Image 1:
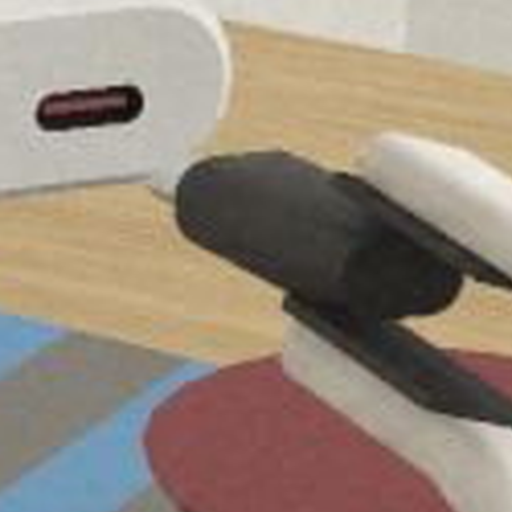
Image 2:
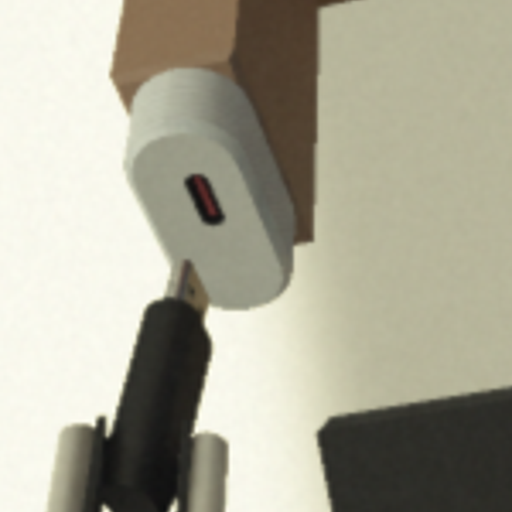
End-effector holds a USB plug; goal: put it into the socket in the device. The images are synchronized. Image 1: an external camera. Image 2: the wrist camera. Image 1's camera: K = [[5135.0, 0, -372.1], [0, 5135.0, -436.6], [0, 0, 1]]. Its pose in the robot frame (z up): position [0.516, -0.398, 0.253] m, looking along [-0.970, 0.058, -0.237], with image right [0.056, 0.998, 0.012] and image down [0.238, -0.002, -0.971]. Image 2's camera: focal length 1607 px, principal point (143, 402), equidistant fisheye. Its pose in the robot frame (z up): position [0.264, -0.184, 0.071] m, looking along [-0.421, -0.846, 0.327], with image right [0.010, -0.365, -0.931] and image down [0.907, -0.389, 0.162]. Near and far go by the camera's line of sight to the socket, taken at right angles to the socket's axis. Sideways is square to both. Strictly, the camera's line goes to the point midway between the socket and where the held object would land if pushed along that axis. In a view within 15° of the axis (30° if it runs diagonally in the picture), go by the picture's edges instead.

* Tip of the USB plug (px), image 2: (191, 280)
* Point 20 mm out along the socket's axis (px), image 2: (192, 318)
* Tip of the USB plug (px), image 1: (198, 176)
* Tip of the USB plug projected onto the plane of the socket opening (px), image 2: (201, 191)
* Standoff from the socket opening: 15.3 mm
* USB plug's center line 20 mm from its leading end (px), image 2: (156, 419)
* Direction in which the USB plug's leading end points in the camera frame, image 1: [-0.31, -0.10, 0.94]
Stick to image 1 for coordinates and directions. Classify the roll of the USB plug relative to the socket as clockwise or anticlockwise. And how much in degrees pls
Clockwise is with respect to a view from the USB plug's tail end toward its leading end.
1 degree clockwise
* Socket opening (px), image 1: (89, 108)
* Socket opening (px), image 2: (204, 200)
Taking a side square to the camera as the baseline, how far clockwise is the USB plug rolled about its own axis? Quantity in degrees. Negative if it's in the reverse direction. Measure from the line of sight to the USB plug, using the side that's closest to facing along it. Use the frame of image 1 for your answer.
-29
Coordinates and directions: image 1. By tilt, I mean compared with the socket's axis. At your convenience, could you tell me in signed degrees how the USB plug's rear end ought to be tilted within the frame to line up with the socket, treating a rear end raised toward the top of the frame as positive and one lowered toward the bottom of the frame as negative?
-5°
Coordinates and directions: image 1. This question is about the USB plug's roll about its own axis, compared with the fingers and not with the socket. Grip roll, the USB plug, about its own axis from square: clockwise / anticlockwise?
Anticlockwise
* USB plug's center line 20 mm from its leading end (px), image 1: (322, 237)
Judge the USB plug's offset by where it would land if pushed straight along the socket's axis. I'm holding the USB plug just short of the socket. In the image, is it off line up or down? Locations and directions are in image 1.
up
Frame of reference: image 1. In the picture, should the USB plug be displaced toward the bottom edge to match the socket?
Yes
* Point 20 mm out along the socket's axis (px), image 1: (210, 200)
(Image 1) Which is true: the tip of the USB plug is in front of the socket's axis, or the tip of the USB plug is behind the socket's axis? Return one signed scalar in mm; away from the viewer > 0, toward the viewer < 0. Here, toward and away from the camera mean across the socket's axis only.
1.1
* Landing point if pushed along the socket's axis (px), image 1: (107, 106)
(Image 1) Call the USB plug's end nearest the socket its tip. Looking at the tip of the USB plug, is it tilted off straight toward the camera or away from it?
Away
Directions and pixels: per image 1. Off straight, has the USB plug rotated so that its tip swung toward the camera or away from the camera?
Away from the camera
